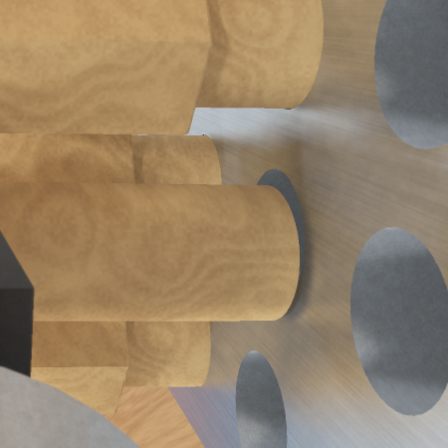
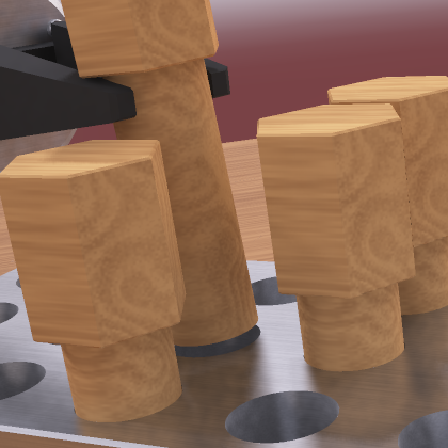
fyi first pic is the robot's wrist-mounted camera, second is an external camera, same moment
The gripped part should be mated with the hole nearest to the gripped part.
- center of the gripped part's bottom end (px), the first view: [266, 252]
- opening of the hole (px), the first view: [274, 236]
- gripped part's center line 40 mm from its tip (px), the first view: [41, 250]
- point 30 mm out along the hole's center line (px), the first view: [106, 235]
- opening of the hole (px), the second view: [212, 338]
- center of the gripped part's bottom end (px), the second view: [212, 327]
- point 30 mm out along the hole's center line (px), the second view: [193, 222]
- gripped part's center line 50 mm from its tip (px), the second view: [167, 132]
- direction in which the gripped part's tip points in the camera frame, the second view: [0.15, 0.93, 0.34]
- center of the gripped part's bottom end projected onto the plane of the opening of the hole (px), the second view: [213, 333]
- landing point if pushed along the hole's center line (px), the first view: [276, 252]
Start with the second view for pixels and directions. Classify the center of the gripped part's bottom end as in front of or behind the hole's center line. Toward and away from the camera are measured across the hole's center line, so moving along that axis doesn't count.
behind
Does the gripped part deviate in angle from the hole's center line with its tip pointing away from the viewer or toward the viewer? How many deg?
toward, 1 degree
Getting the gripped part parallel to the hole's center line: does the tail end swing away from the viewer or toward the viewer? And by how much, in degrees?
toward, 1 degree
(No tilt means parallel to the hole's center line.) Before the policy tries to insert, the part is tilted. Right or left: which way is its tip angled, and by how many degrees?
Right, 3 degrees
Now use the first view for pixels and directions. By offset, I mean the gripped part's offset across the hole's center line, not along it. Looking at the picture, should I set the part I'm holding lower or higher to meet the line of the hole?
higher
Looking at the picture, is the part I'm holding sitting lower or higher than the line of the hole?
lower
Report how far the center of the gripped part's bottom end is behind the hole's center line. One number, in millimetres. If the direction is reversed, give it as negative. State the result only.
-0.7
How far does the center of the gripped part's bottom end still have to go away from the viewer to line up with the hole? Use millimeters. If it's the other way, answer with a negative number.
0.7
